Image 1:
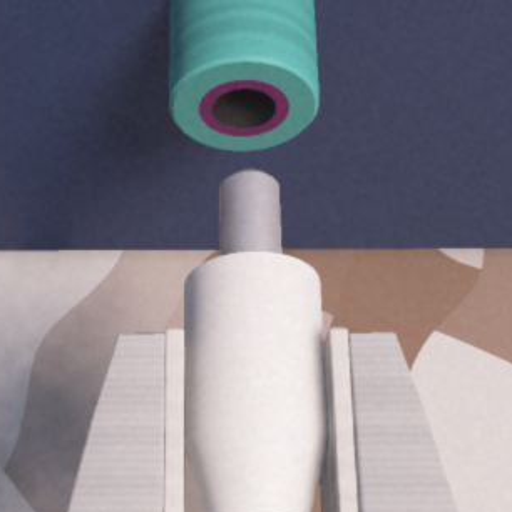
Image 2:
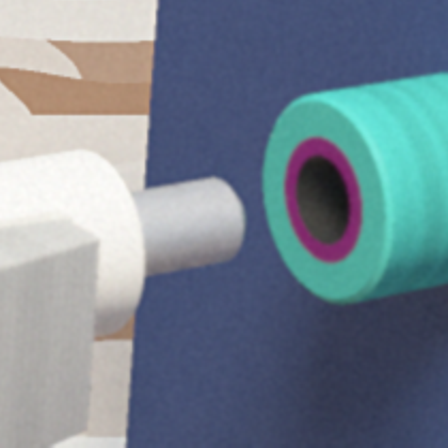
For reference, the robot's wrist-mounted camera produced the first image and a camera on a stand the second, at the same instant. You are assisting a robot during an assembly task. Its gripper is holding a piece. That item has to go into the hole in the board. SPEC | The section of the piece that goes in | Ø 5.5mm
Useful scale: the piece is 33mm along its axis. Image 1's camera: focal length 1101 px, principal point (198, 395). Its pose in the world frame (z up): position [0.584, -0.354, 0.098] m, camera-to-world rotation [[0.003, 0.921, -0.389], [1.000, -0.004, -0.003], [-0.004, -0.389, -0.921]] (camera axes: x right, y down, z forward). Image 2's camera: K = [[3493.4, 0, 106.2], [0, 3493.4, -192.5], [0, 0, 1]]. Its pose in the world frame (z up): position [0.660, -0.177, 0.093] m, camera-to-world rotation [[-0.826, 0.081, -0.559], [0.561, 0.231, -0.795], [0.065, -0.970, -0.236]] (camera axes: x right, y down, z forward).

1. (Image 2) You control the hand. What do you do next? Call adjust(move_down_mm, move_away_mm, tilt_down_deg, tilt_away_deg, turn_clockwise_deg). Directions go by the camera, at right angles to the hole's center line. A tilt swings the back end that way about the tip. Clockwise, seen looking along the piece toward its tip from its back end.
adjust(-0.1, 0.3, 0, 0, 0)
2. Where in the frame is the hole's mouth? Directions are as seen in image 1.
(244, 109)
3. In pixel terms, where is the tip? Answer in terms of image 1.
(248, 181)
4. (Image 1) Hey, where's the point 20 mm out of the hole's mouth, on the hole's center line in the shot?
(248, 295)
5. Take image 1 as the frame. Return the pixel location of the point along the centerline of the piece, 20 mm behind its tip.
(254, 379)
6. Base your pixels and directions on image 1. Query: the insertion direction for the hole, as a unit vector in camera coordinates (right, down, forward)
[0.00, -0.92, 0.39]
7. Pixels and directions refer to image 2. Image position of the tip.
(228, 218)
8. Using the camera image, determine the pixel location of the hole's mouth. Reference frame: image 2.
(323, 199)
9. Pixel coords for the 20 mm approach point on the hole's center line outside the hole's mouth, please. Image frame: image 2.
(77, 244)
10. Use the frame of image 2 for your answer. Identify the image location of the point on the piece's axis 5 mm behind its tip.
(166, 229)
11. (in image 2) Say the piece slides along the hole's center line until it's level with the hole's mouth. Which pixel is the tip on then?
(325, 200)
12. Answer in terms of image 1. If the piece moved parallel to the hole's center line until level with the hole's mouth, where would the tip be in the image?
(247, 108)
